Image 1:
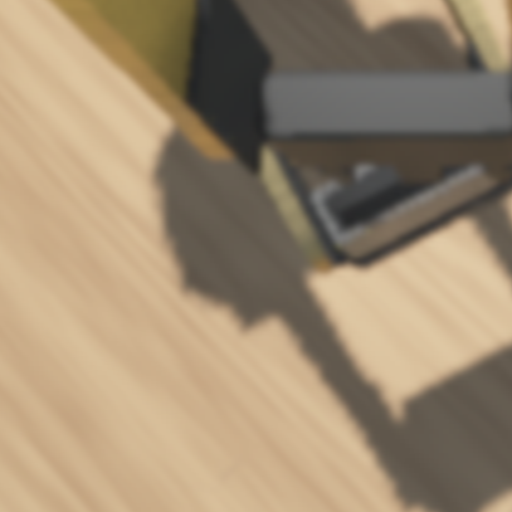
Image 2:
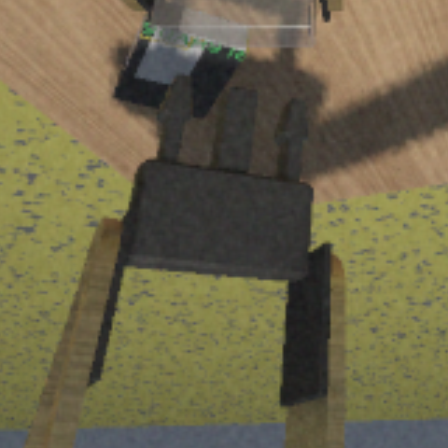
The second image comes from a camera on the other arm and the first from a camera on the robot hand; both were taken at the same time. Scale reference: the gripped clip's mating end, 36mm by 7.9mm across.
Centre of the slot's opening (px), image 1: (415, 172)
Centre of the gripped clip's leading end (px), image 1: (424, 162)
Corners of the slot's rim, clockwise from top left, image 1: (318, 196), (488, 109), (510, 148), (340, 237)
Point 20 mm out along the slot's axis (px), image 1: (405, 150)
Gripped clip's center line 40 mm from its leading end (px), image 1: (391, 104)
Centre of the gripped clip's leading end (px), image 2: (239, 93)
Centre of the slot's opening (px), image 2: (234, 37)
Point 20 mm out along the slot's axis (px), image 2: (226, 113)
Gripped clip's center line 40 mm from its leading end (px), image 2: (216, 268)
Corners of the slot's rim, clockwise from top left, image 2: (155, 29), (307, 29), (310, 45), (165, 45)
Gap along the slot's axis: 14.0 mm
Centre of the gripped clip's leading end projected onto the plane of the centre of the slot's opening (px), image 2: (244, 41)
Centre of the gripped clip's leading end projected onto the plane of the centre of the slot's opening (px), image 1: (430, 176)
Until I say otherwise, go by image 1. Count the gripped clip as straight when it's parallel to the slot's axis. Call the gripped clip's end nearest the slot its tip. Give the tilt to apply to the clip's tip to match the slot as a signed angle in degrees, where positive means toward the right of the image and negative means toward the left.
-2.1°
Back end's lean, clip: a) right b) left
b
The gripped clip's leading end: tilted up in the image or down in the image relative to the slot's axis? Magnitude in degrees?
Down, 0.9°
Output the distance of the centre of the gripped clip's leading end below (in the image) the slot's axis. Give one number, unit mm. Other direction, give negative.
0.8
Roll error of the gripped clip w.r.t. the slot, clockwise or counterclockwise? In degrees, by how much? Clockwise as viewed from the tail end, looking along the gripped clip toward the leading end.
Clockwise, 27.9°
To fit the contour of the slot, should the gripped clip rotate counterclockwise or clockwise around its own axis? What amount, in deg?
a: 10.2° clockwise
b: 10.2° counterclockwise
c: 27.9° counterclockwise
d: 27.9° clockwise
c
